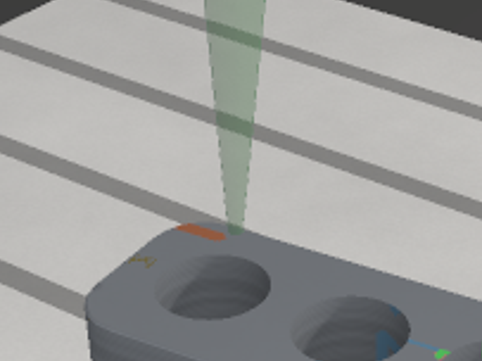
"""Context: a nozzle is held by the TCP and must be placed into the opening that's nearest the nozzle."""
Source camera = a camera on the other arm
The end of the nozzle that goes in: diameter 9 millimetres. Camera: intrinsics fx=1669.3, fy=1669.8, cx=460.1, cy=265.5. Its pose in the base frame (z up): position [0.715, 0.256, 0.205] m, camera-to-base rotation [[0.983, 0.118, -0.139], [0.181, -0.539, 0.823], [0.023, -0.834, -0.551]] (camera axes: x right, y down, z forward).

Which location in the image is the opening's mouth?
(212, 286)
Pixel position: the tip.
(235, 231)
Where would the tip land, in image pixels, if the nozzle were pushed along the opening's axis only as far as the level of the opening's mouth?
(238, 288)
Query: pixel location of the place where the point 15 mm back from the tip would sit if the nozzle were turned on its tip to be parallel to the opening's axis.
(228, 121)
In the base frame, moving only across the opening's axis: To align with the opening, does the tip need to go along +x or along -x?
-x
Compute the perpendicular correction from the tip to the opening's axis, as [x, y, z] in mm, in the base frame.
[-3.2, -0.4, 0.0]
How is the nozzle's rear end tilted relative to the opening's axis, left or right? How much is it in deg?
Right, 3°
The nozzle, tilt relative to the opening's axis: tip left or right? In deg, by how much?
Left, 3°
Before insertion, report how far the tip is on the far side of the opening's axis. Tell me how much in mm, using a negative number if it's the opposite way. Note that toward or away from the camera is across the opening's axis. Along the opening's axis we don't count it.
-1
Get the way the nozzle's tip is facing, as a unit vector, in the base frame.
[-0.02, -0.09, -1.00]
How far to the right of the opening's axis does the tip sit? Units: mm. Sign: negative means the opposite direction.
+3
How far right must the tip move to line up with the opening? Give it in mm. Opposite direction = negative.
-3
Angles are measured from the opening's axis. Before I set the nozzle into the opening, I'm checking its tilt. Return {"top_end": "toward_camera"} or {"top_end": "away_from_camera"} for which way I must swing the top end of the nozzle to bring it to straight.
{"top_end": "toward_camera"}
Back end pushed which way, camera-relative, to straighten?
Toward the camera.
